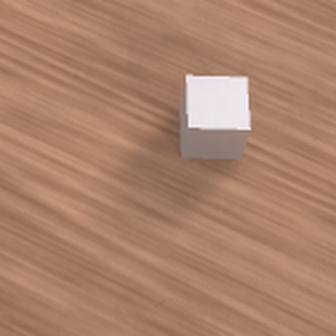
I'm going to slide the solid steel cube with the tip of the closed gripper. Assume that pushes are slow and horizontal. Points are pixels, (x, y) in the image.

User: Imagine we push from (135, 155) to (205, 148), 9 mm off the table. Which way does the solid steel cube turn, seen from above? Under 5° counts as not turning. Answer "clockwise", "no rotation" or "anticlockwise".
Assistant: anticlockwise

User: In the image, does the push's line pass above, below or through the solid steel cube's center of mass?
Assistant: Below it

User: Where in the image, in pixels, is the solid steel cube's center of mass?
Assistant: (213, 117)

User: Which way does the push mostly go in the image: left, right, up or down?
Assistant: right
